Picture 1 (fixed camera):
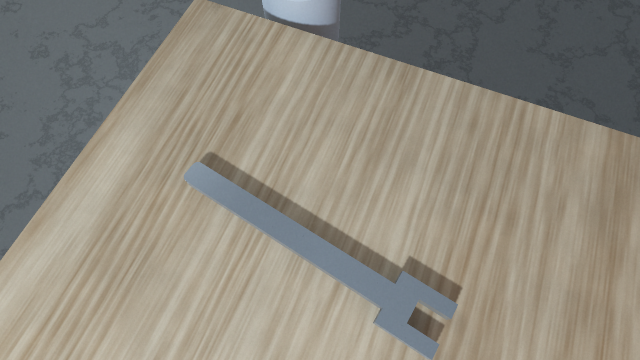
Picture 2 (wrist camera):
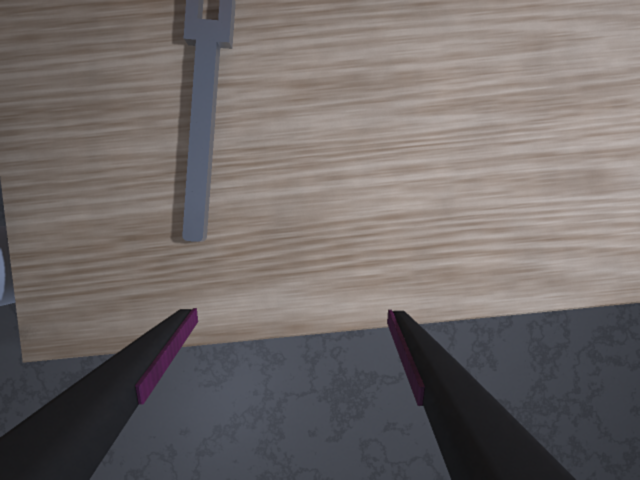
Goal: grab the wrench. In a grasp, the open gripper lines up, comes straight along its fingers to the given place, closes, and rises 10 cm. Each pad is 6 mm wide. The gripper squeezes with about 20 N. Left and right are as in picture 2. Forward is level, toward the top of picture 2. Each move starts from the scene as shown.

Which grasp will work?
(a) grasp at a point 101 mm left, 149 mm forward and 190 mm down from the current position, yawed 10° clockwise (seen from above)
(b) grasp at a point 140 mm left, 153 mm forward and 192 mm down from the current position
(a)

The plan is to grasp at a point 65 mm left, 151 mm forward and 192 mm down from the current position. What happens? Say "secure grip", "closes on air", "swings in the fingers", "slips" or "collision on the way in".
collision on the way in

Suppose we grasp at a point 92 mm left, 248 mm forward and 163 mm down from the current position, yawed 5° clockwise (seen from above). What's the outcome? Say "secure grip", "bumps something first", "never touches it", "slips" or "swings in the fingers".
never touches it

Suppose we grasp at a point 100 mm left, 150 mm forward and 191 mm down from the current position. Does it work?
Yes
